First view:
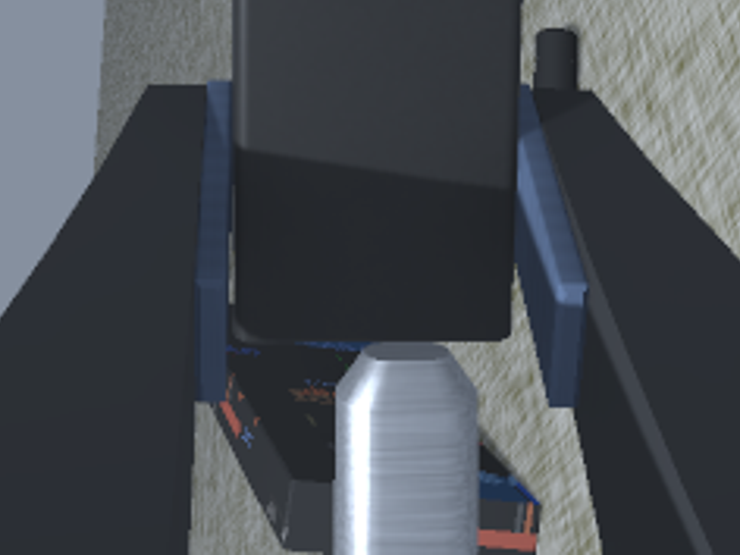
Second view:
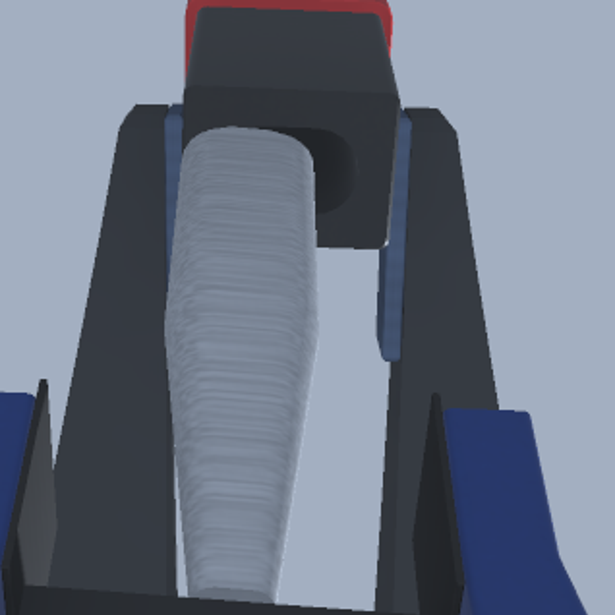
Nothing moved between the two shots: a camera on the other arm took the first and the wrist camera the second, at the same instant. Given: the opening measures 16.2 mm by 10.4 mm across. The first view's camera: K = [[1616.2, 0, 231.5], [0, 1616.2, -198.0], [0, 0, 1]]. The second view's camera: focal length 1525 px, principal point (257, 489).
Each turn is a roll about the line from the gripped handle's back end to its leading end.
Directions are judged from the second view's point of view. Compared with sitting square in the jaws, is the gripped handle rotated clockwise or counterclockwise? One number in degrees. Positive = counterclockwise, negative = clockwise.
-3

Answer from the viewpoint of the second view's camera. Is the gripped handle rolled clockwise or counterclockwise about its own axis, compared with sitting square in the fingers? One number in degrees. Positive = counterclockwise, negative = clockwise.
-3

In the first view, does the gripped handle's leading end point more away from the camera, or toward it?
Toward
